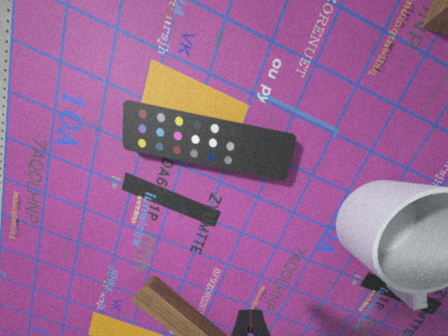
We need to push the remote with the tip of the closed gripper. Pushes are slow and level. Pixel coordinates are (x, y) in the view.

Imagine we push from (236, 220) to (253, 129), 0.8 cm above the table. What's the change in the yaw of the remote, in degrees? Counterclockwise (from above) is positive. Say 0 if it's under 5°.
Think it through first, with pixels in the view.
In the view, it goes mostly up.
The center of mass is at (210, 142).
The push's line passes right of the center of mass.
Pushing up, right of the center of mass, turns it counterclockwise.
Answer: 28
